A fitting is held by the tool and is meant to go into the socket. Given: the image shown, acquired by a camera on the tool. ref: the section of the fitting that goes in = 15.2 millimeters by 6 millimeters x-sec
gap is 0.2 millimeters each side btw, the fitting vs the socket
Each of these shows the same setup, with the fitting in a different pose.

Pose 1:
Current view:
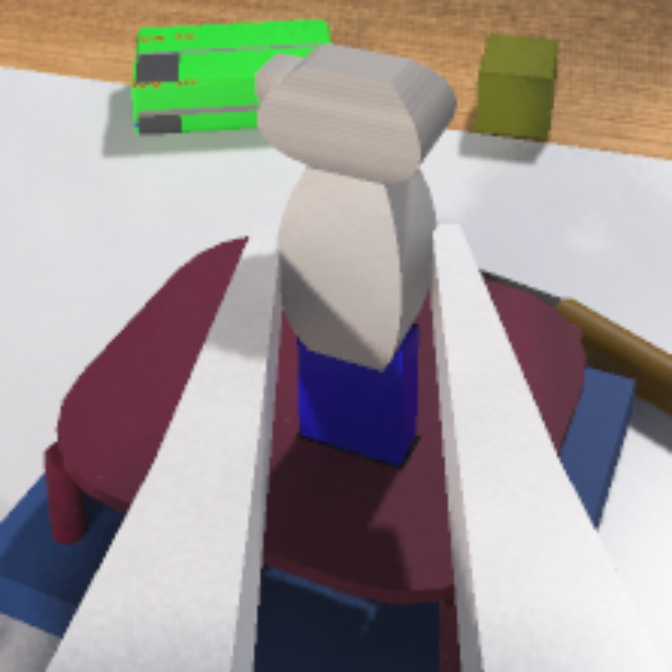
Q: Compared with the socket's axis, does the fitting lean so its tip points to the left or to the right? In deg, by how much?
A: 0°
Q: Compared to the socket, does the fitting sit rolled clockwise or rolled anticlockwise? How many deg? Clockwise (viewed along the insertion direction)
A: 0°
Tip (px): (357, 436)
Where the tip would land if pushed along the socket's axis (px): (357, 437)
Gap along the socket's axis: 0.1 mm

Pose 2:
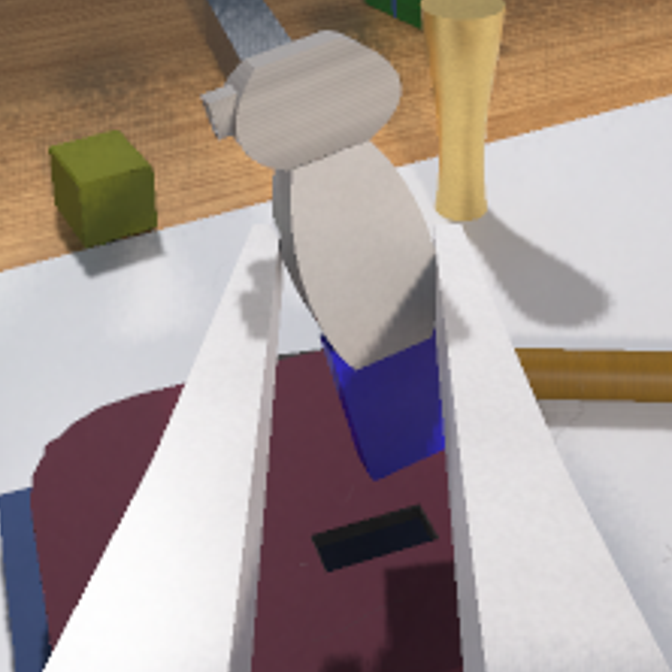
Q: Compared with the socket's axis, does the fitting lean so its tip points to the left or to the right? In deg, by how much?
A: 16° right
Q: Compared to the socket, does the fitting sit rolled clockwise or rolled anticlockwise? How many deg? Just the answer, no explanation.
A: 2° clockwise
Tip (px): (417, 448)
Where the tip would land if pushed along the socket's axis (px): (418, 519)
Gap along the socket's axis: 11.9 mm

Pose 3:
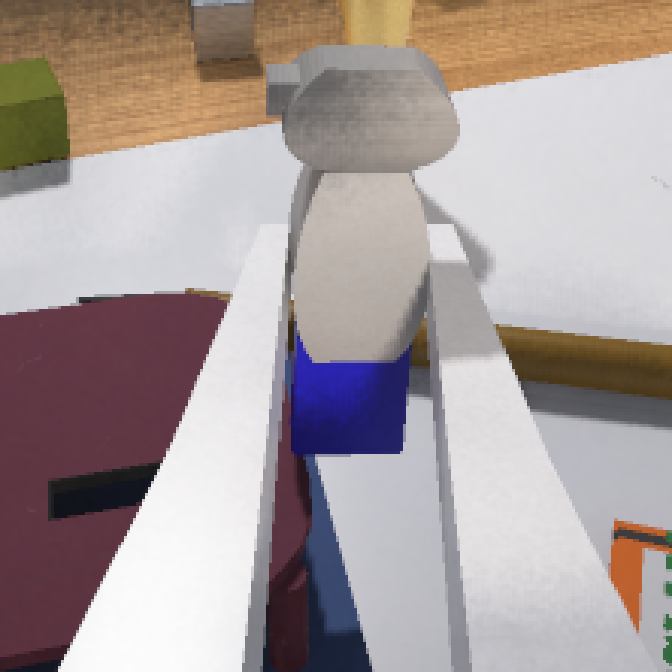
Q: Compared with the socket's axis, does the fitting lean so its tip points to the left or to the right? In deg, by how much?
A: 3° left
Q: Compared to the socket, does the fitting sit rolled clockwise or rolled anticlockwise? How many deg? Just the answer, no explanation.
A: 8° clockwise
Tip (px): (345, 440)
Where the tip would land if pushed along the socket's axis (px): (345, 453)
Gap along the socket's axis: 2.4 mm

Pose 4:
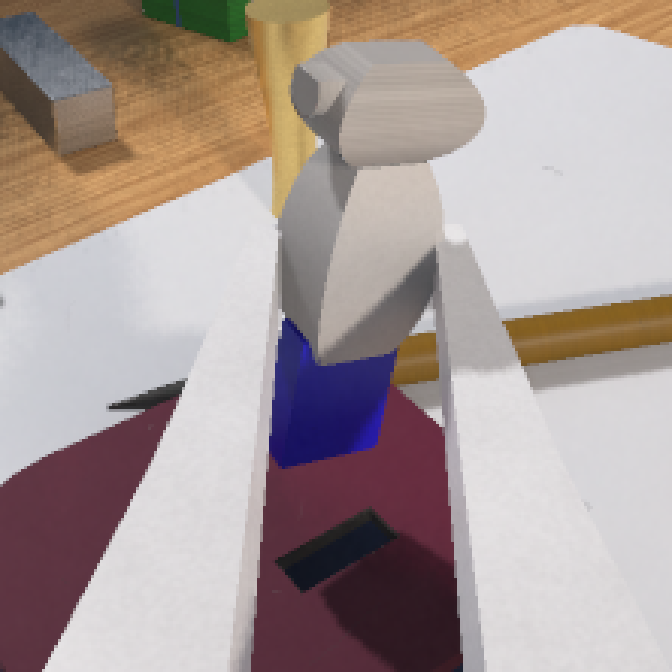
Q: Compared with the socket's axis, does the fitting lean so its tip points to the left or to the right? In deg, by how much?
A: 12° left
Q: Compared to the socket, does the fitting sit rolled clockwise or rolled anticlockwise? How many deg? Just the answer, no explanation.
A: 5° clockwise
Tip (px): (318, 445)
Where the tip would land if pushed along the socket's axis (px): (322, 518)
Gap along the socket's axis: 12.6 mm

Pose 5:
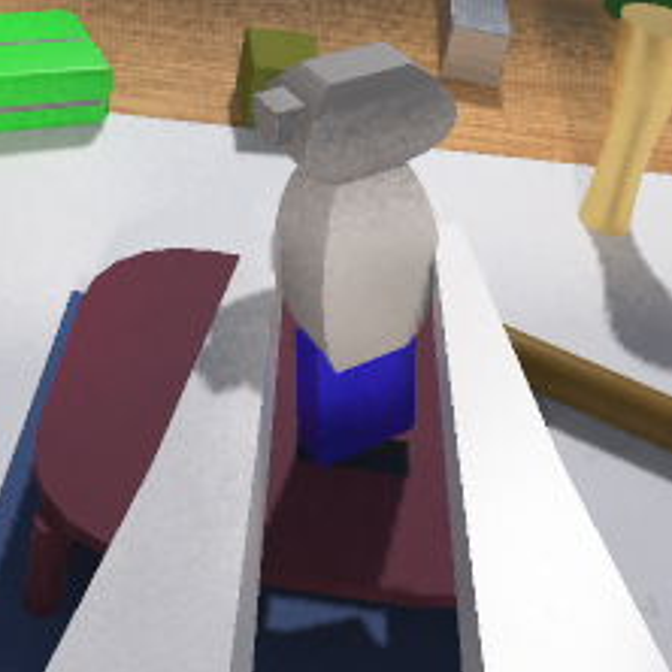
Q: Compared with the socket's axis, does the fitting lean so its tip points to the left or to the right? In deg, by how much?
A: 11° right
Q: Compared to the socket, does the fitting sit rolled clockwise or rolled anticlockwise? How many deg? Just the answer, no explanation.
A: 30° anticlockwise
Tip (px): (356, 436)
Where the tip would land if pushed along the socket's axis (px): (352, 450)
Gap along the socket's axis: 2.5 mm

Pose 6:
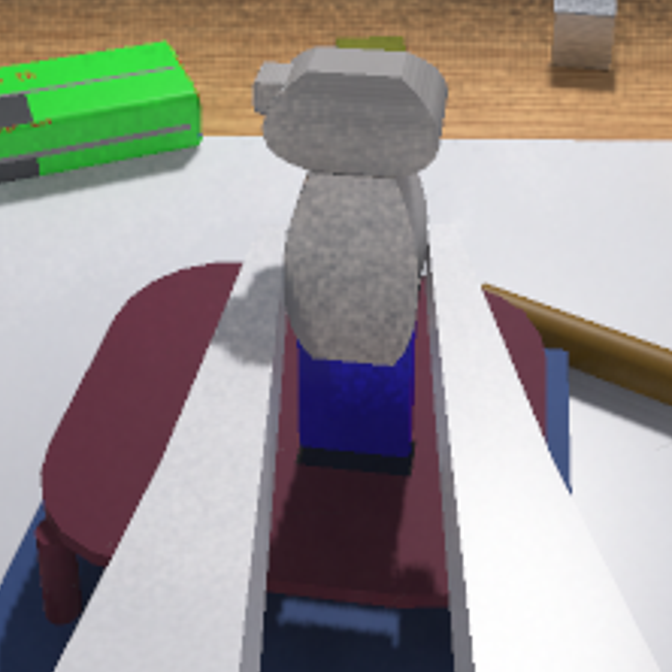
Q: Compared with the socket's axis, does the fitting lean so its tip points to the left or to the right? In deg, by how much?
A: 0°
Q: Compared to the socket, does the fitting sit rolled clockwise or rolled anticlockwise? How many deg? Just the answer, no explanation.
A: 0°
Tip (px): (356, 436)
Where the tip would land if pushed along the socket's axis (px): (356, 451)
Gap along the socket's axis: 2.5 mm

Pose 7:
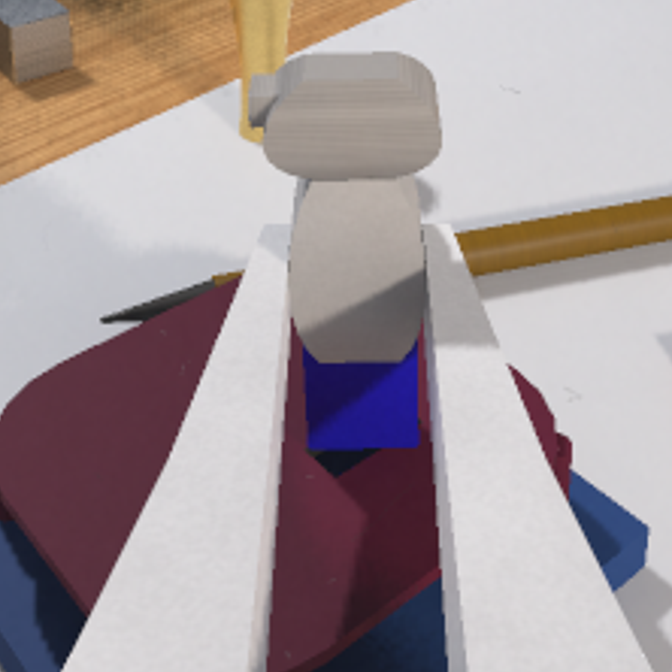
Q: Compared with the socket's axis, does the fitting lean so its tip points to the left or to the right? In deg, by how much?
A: 2° right
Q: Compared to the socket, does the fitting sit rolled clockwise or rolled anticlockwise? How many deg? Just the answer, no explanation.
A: 40° clockwise
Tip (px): (363, 433)
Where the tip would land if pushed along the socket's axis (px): (363, 435)
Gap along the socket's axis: 0.4 mm

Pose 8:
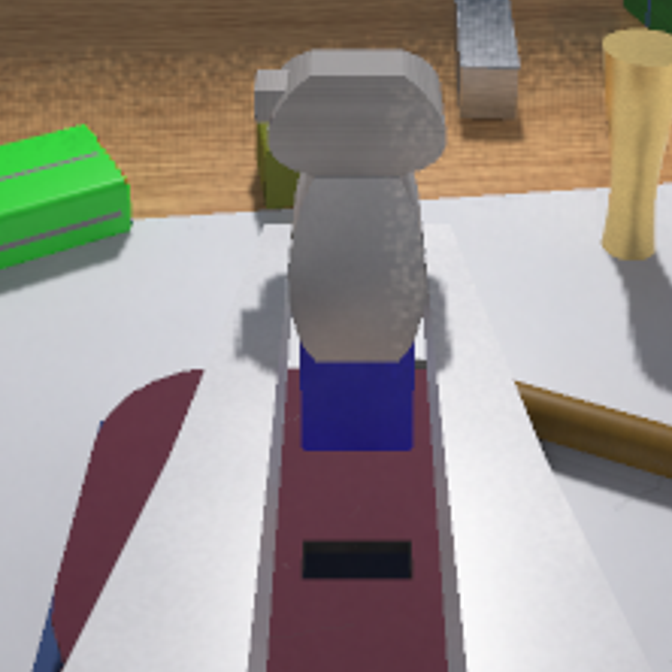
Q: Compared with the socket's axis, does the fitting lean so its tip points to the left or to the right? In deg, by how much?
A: 0°
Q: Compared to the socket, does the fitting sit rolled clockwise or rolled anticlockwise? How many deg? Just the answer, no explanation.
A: 0°
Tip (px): (357, 436)
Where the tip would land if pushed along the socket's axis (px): (357, 560)
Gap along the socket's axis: 22.9 mm
